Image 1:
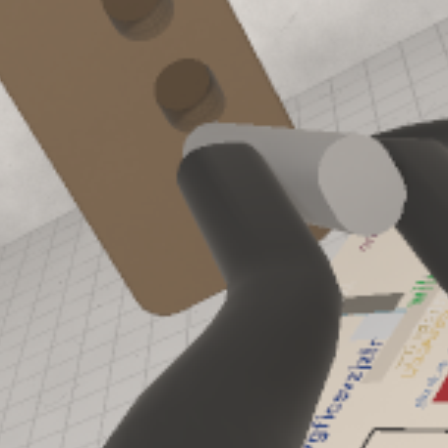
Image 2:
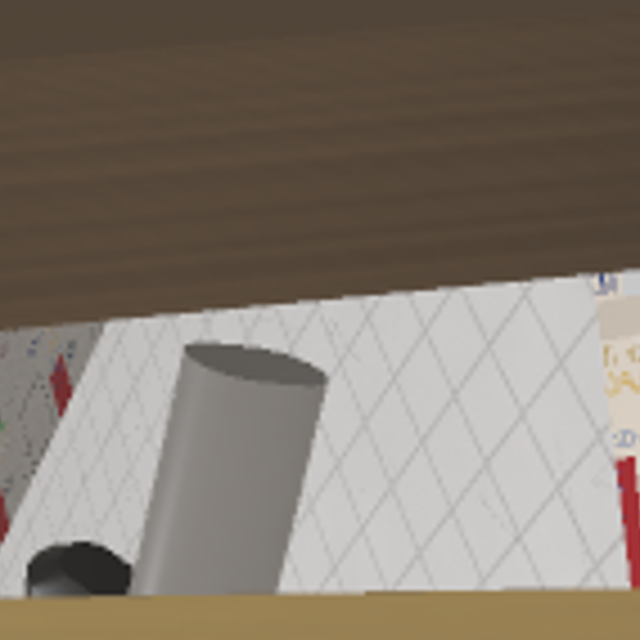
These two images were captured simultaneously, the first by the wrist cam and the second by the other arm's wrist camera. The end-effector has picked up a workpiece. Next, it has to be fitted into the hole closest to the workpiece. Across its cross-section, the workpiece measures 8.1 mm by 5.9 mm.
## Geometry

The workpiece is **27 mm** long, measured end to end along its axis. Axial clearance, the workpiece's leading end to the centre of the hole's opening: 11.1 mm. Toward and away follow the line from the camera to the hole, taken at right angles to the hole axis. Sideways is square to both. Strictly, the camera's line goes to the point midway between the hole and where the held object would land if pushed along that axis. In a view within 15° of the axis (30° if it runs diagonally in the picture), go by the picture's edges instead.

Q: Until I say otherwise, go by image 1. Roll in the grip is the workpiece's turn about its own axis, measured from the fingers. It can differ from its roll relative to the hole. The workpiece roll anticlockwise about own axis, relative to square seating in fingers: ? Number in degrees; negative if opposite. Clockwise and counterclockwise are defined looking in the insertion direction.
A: 31
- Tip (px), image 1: (218, 162)
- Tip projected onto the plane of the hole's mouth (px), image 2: (288, 202)

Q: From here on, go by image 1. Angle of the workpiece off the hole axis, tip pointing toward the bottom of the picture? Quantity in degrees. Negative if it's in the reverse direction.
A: 19
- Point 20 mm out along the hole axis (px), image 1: (241, 174)
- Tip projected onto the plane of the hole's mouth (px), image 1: (191, 120)
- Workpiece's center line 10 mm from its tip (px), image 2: (217, 526)
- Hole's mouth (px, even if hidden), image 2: (252, 217)

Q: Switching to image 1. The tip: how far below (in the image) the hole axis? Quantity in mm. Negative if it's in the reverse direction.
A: 2.6

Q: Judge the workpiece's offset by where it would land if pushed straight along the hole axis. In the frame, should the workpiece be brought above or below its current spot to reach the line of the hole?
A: Above

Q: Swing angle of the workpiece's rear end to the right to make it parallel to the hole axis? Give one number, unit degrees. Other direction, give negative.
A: -8

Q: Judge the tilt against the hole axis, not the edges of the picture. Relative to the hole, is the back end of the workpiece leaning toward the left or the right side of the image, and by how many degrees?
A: Toward the right side, 8 degrees
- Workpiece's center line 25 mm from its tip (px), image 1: (352, 184)
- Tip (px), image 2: (255, 363)
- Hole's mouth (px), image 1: (189, 96)

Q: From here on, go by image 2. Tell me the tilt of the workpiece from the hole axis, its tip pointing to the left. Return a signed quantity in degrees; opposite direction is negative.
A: -1
